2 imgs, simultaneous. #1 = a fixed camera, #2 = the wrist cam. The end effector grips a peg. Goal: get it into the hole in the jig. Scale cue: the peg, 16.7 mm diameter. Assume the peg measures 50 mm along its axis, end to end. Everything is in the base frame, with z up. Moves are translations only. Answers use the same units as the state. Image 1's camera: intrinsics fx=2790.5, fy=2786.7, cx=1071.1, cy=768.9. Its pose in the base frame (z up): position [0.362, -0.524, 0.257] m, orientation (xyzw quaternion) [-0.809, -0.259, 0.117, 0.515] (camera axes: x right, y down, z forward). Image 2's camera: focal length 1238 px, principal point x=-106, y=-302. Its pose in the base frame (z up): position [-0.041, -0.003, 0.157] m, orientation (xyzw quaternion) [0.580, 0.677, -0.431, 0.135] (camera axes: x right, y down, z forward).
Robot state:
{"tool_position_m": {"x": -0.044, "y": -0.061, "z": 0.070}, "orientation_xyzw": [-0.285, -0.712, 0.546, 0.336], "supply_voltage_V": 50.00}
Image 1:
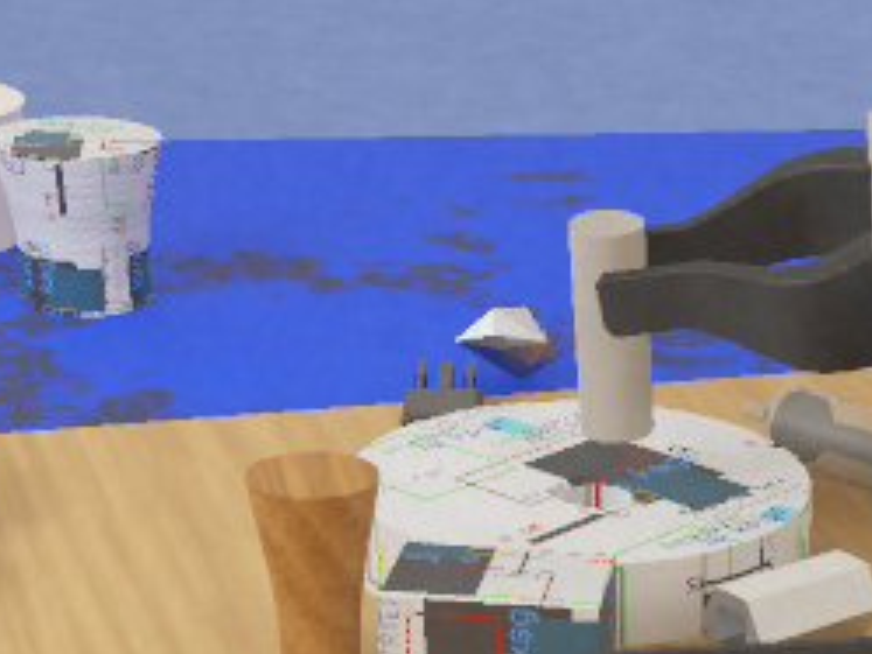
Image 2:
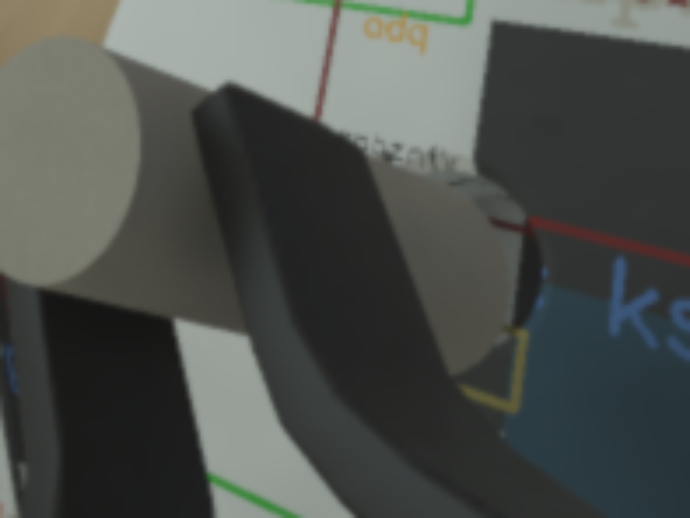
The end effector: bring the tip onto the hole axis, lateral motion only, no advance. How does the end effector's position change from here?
{"x": -0.003, "y": -0.004, "z": 0.000}
